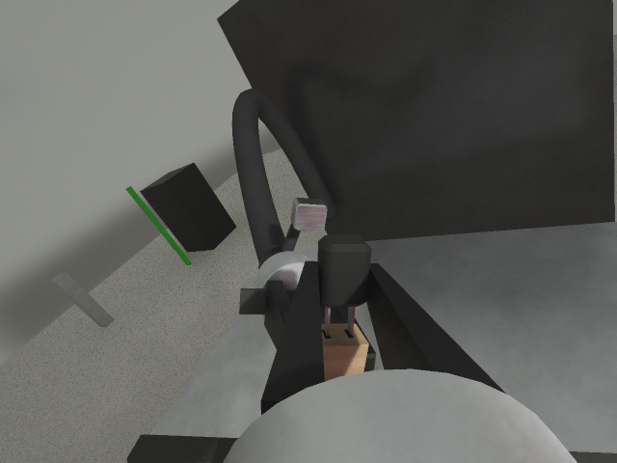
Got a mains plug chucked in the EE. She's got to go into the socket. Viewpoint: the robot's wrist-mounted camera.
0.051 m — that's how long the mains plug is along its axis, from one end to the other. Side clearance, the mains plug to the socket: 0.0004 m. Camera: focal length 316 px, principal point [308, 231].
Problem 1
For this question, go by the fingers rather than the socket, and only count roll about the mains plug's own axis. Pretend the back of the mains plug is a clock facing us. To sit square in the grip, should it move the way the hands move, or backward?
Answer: It should move the way the hands move, 9.0°.
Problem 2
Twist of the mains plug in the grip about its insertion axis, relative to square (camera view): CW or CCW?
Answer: CCW
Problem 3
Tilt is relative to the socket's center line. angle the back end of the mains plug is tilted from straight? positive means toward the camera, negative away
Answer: +2.1°
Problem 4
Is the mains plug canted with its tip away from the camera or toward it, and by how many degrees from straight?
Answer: Tip away from the camera, 2.1°
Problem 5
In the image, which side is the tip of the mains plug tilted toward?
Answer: Right
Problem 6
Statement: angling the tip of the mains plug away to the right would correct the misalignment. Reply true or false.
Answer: false
